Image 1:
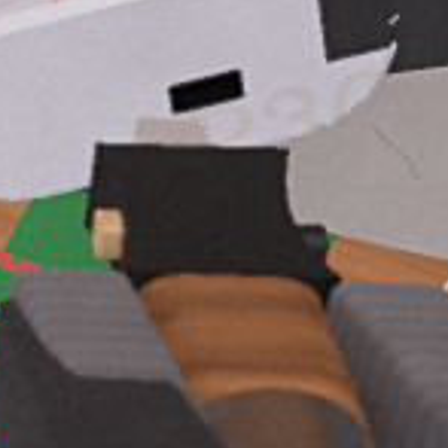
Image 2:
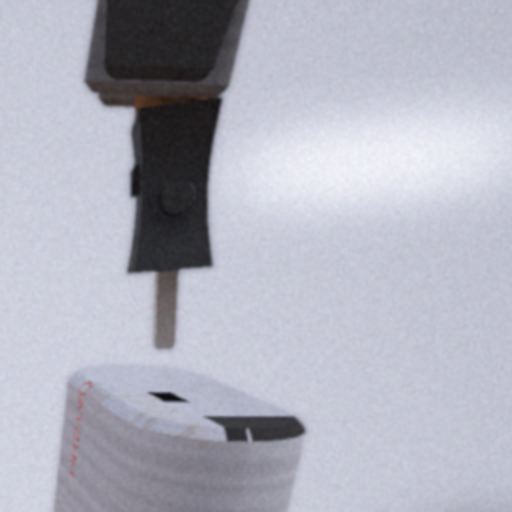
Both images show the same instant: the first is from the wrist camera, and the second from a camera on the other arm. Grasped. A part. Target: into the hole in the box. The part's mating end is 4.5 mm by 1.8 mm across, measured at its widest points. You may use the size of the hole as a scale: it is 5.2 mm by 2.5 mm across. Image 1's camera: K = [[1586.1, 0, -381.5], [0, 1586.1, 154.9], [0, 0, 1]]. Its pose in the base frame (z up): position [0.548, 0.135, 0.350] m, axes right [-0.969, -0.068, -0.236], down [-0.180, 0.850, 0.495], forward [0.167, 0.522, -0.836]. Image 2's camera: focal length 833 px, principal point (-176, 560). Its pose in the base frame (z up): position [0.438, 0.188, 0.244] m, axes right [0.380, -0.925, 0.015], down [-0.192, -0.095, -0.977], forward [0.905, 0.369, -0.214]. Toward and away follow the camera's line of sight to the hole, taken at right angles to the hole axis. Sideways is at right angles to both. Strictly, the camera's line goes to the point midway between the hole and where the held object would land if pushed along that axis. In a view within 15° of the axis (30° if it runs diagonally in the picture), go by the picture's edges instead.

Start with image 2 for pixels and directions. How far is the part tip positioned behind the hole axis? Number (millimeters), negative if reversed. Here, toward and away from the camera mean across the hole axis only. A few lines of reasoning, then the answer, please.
Image 2: leading end at (162, 348), hole at (168, 397)
Image 1: leading end at (166, 128), hole at (206, 92)
Let g be the gap along the axis, d the offset away from image 2's camera, and s the offset to the right in image 2
s ≈ -1.2 mm
In image 2 it looks 4.7 mm out along the axis: 0.98 g + 0.19 d = 4.7
In image 1 it looks -3.5 mm across the axis (right is positive): -0.77 d + 0.64 s = -3.5
Solving: g = 4.1 mm, d = 3.5 mm
Final answer: 3.5
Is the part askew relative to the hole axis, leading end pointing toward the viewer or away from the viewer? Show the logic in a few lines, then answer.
If it were straight, the part would be seen about 82° from end-on
It's seen about 85° from end-on
Its back end leans 85 - 82 = 3° away from the viewer, so its leading end points toward the viewer
Final answer: toward
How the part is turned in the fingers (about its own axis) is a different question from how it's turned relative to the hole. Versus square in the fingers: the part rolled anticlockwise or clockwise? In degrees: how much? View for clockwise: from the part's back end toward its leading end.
anticlockwise, 5°
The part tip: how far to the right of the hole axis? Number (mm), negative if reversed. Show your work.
Leading end at (162, 348), hole at (168, 397)
Gap along the axis ≈ 4.1 mm
Pushed straight in, it lands at (156, 389)
Its miss has a component of 12.5 px to the left
Scale that way ≈ 10.8 px/mm
Offset = 12.5 / 10.8 = 1.2 mm
Final answer: -1.2
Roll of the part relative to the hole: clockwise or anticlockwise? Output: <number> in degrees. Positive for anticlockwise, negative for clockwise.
-16
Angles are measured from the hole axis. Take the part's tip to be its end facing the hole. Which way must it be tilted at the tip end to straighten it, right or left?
left
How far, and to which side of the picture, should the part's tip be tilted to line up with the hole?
6° to the left
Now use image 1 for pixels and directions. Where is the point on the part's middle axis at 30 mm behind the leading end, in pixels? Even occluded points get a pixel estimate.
(255, 427)
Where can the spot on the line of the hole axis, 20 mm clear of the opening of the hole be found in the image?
(293, 236)
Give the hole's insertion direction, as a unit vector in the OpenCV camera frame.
[0.06, -0.47, 0.88]
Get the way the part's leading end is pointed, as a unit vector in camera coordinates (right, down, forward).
[0.12, -0.56, 0.82]
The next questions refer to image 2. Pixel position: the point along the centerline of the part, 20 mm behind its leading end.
(172, 124)
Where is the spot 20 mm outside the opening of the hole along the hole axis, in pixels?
(204, 169)
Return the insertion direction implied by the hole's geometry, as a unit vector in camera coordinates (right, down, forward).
[0.00, 0.92, 0.39]
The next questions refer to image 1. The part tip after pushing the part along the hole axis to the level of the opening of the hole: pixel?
(152, 101)
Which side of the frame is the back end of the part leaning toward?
Left
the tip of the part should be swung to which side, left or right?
left
